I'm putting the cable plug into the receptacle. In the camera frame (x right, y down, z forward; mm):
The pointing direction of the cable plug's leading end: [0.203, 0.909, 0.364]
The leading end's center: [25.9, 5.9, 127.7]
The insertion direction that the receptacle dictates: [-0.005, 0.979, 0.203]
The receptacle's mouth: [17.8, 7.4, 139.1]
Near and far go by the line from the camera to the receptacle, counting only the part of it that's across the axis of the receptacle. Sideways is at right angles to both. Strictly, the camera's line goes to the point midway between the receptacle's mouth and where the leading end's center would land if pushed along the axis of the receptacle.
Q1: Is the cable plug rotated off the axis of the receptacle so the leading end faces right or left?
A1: Right
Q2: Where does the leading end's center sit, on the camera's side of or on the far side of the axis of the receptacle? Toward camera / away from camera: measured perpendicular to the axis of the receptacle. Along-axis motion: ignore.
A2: Camera's side
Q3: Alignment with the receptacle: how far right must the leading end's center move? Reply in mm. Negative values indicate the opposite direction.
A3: -9.9
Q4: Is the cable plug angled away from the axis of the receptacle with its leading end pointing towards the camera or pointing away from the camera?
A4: Away
